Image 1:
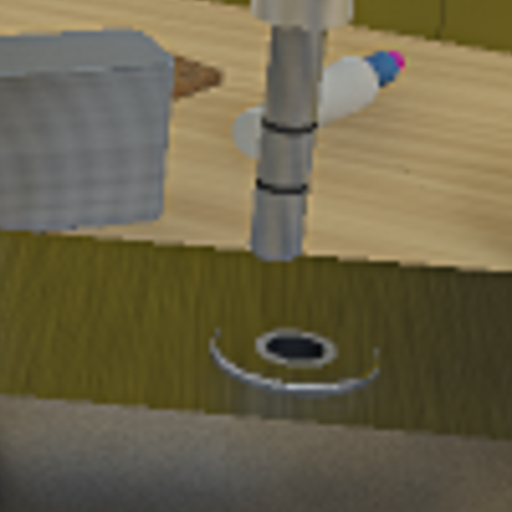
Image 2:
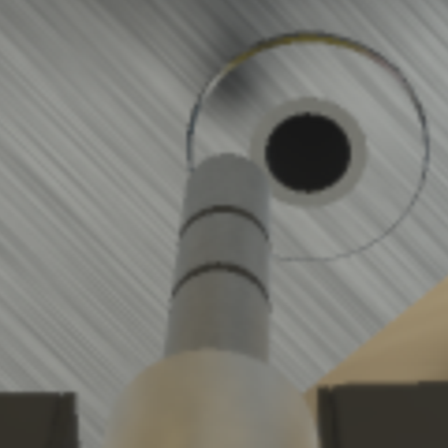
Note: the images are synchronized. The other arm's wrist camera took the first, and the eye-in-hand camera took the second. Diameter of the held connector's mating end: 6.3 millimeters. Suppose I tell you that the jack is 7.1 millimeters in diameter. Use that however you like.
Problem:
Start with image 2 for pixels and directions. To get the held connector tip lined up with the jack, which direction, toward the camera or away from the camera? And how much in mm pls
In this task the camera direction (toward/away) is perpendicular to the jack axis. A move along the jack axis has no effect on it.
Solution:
1.7 mm away

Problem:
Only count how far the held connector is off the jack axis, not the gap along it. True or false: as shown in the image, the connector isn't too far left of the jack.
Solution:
False

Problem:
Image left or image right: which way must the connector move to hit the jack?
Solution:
Image right

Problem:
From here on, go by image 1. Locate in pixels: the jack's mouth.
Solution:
[295, 348]

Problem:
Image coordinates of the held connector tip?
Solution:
[274, 254]

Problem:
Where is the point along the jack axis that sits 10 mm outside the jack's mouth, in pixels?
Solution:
[304, 272]

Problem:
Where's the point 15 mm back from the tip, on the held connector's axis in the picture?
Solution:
[287, 137]

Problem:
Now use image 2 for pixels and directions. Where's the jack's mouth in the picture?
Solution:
[308, 153]

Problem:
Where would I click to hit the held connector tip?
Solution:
[227, 187]

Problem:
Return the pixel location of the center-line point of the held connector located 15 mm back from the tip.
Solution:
[220, 295]

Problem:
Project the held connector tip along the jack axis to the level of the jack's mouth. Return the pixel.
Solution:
[231, 132]

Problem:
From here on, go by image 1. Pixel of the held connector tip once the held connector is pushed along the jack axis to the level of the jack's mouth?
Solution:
[266, 326]
